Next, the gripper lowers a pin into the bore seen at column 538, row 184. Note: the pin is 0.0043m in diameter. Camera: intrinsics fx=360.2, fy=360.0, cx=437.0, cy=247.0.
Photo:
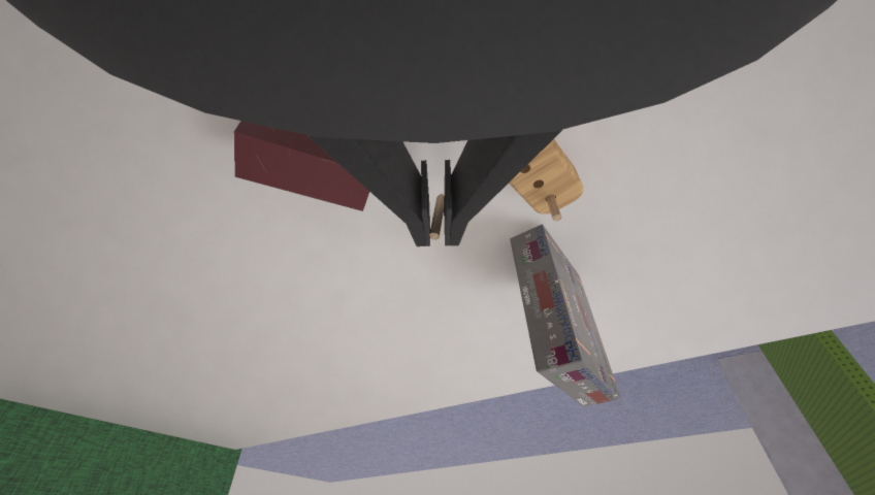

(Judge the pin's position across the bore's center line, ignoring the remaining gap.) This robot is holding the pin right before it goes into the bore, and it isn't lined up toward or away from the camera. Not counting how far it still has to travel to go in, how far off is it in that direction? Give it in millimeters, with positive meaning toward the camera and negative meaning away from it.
+12 mm
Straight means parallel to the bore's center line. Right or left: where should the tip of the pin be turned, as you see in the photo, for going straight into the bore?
left
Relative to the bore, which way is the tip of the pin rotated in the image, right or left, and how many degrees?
Right, 8 degrees
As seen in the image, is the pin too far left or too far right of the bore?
Too far left
